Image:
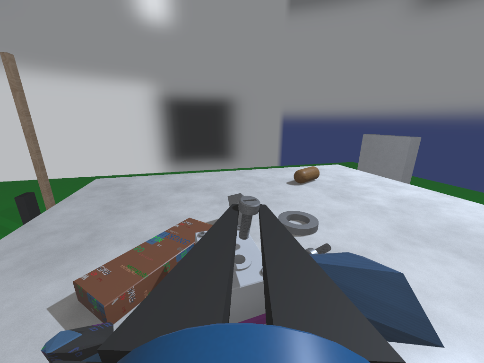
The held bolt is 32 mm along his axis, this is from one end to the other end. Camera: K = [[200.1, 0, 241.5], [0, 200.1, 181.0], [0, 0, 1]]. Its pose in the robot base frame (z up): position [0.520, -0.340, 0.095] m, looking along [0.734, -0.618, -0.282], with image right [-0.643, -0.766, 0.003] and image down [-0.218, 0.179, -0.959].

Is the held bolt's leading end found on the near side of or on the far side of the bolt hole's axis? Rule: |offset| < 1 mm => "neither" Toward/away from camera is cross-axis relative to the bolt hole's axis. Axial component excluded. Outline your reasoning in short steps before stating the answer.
Tip at [243, 236], bolt hole at [238, 259]
Gap along the axis ≈ 5.7 mm
Pushed straight in, it lands at [243, 242]
Its miss has a component of 16.6 px to the far side
Scale that way ≈ 0.91 px/mm
Offset = 16.6 / 0.91 = 18.2 mm
Answer: far side
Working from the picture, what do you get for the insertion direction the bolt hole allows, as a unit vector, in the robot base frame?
[0.08, -0.03, -1.00]
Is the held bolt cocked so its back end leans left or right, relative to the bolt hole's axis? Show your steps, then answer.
Tip at [243, 236]
30 mm back along its center line: [249, 203]
If it were straight, that would be at [244, 202]
The difference has a component of 4.5 px right
At about 1.39 px/mm, that's 4.5 / 1.39 = 3.2 mm
Its back end leans asin(3.2 / 30) = 6° that way, so its tip points left
Answer: right
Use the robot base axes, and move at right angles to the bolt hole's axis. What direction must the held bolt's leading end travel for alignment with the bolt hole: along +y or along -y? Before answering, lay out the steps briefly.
Move right ≈ -2.8 mm, along [-0.66, -0.75, -0.03]
Move to the far side ≈ -18.2 mm, along [0.75, -0.66, 0.08]
y: -2.8 × -0.75 + -18.2 × -0.66 = 14.1 mm
Answer: +y
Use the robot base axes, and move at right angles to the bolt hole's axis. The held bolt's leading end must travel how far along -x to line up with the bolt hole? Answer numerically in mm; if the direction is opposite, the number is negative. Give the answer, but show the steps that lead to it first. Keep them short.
Move right ≈ -2.8 mm, along [-0.66, -0.75, -0.03]
Move to the far side ≈ -18.2 mm, along [0.75, -0.66, 0.08]
x: -2.8 × -0.66 + -18.2 × 0.75 = -11.8 mm
Answer: 11.8
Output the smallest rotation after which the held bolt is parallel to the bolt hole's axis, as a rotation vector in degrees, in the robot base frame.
[-3, 6, 0]
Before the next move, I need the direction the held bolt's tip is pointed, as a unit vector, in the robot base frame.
[0.18, 0.03, -0.98]
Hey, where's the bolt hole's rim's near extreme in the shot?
[238, 264]
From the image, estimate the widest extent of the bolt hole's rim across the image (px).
13 px
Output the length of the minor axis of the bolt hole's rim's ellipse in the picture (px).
10 px
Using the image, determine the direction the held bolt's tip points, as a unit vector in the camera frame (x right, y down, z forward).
[-0.14, 0.91, 0.39]
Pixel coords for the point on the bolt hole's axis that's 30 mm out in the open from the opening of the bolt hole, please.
[240, 222]
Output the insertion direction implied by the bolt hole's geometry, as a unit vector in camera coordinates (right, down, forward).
[-0.03, 0.93, 0.36]
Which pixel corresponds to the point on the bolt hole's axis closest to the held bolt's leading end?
[239, 252]
